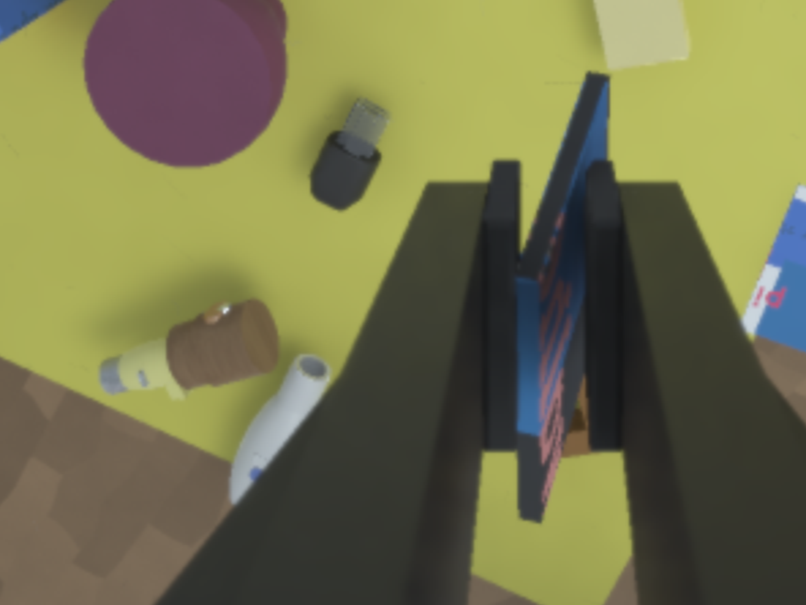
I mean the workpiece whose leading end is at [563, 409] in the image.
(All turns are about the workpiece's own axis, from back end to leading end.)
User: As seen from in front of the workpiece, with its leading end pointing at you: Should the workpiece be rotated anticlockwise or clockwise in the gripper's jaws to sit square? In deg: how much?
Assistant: clockwise, 14°

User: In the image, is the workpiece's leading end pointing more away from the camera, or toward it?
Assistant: away
